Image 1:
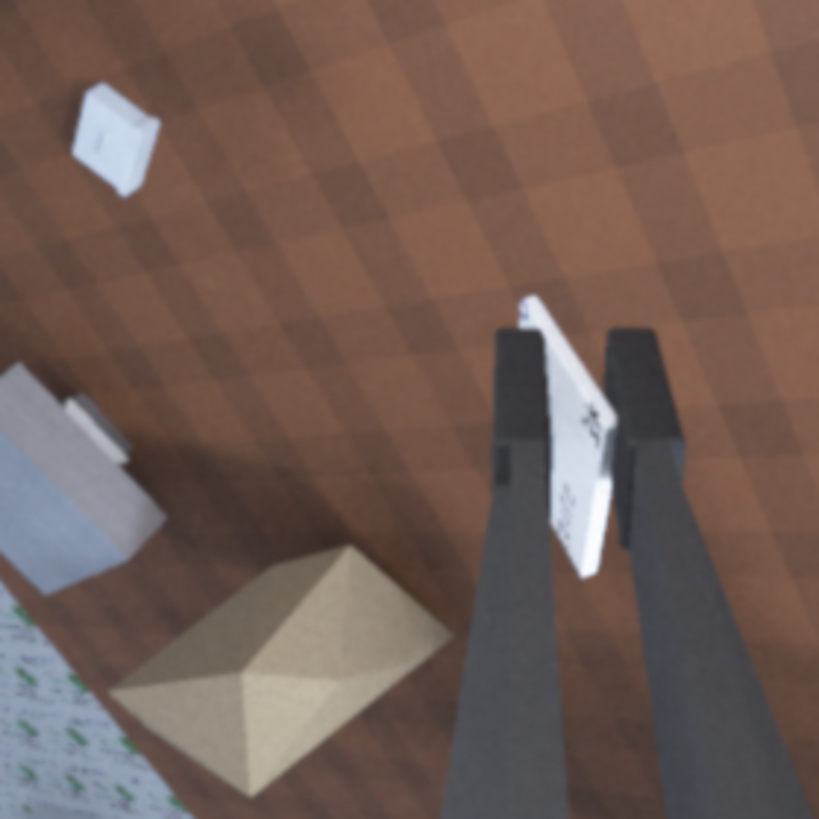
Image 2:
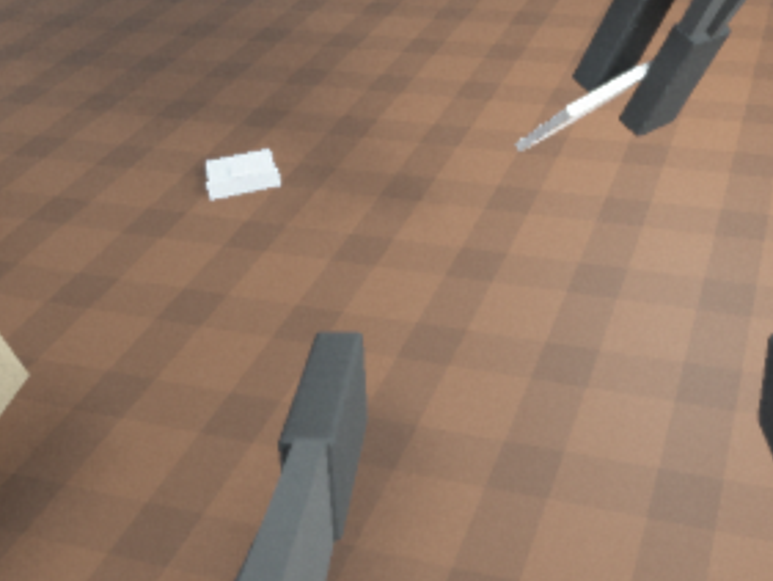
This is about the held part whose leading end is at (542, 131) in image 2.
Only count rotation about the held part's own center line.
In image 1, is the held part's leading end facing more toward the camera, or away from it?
away
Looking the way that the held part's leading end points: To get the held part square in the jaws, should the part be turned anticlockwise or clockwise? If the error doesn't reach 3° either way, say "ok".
clockwise
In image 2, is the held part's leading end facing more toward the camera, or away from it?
toward
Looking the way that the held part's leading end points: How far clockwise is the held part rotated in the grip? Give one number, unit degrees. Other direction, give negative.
-24
